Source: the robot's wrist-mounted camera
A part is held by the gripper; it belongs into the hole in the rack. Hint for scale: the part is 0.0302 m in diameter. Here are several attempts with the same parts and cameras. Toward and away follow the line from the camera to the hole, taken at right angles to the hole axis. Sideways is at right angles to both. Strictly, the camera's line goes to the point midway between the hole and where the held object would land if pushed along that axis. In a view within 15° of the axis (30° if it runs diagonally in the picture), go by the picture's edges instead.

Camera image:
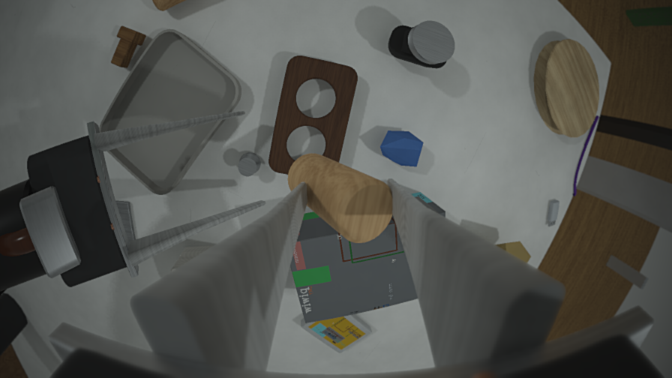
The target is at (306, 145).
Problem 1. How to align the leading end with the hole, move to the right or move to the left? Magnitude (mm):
1.3 mm right
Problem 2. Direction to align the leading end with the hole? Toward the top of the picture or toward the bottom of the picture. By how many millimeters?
8.6 mm up
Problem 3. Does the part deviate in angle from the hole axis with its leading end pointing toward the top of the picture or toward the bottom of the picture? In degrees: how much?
1 deg up
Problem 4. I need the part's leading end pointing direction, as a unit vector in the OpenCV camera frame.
[-0.47, -0.28, 0.84]

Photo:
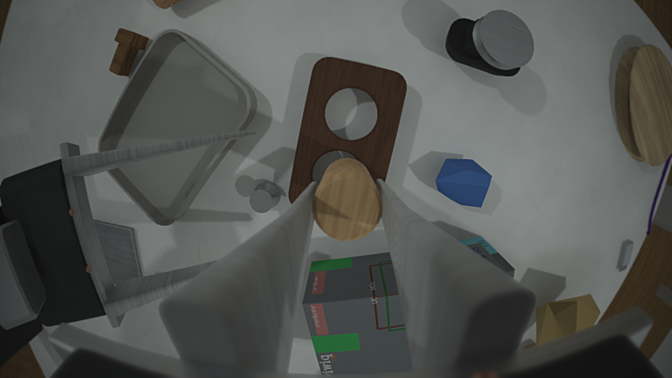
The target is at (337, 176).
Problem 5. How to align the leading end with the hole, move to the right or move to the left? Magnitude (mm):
5.9 mm left
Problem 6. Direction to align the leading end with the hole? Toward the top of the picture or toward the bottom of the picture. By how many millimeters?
2.1 mm up
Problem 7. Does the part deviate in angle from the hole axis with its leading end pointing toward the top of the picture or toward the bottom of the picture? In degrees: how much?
3 deg down
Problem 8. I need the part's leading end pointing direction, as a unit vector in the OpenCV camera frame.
[0.03, -0.20, 0.98]

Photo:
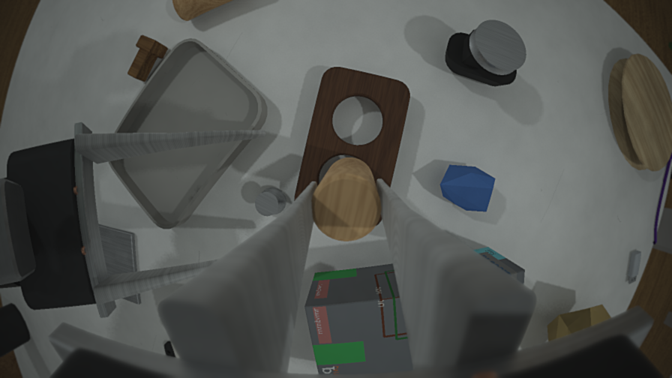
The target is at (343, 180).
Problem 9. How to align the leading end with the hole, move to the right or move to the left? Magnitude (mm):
3.8 mm left
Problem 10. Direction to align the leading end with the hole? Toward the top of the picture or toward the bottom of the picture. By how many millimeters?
0.4 mm down
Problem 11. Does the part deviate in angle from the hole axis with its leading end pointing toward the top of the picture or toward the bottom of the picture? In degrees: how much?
7 deg up
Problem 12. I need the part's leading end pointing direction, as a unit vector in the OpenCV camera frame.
[0.07, -0.21, 0.97]

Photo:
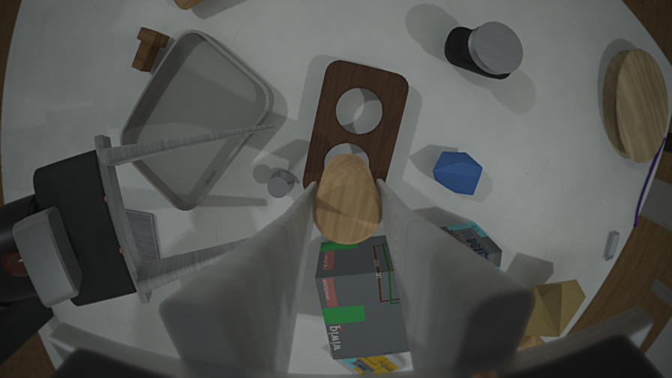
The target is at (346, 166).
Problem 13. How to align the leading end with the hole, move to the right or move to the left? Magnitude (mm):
0.0 mm
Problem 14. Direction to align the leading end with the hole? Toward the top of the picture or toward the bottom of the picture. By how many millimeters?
0.0 mm
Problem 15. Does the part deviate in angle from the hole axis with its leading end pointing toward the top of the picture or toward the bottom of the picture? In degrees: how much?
0 deg
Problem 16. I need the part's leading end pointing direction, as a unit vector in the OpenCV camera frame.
[0.03, -0.29, 0.96]

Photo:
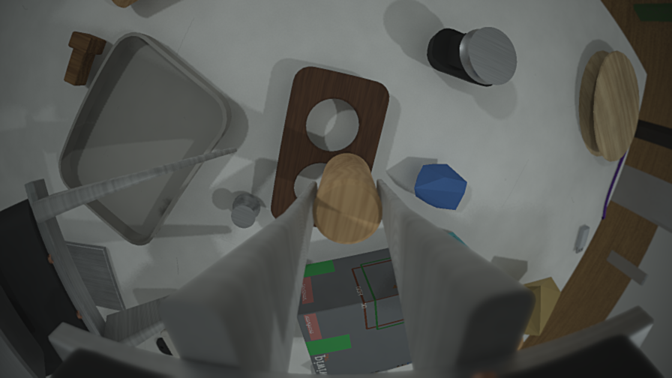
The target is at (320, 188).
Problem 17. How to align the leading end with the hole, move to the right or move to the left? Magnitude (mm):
19.1 mm left
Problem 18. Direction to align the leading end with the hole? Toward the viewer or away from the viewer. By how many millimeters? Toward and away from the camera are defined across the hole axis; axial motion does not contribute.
1.6 mm away
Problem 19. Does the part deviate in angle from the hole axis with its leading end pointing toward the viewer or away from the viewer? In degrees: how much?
7 deg away
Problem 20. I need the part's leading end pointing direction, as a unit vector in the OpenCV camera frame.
[0.03, -0.29, 0.96]

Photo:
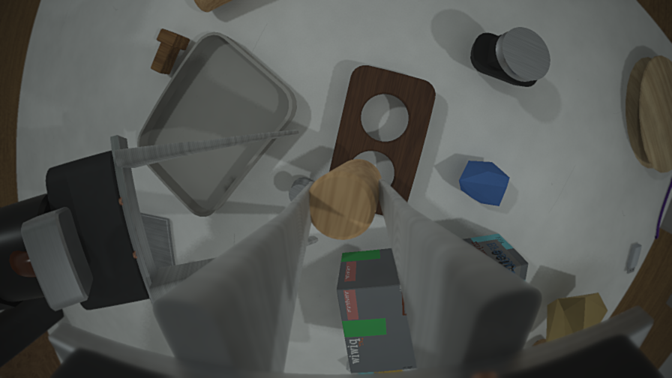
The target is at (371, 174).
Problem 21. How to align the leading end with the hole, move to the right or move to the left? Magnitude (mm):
8.8 mm right
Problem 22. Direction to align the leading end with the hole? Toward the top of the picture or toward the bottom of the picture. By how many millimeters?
0.5 mm up
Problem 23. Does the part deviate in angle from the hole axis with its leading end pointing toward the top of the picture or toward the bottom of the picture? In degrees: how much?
4 deg down
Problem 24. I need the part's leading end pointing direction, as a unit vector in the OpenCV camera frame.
[0.20, -0.18, 0.96]

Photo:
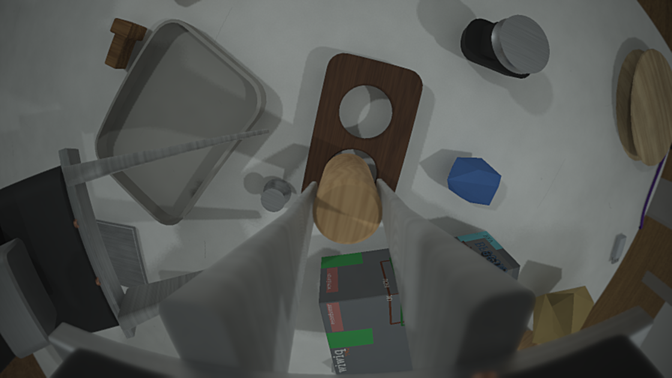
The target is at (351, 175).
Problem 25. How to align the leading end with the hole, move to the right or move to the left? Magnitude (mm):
3.0 mm right
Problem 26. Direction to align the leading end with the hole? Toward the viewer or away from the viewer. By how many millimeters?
0.8 mm away
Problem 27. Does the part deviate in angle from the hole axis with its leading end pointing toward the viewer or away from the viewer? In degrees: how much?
2 deg away
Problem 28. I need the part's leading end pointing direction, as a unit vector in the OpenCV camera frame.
[0.03, -0.29, 0.96]

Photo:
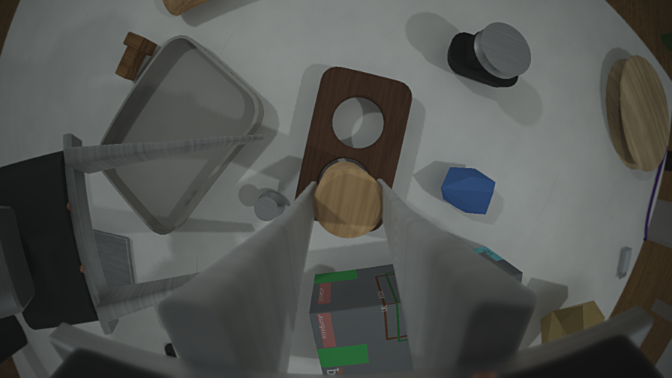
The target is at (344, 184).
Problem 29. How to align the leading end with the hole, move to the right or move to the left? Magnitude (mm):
0.1 mm right
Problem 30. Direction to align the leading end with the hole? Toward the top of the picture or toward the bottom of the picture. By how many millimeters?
0.1 mm down
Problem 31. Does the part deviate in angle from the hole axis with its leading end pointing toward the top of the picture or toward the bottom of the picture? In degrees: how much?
0 deg
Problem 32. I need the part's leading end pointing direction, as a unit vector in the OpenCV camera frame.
[0.00, -0.14, 0.99]
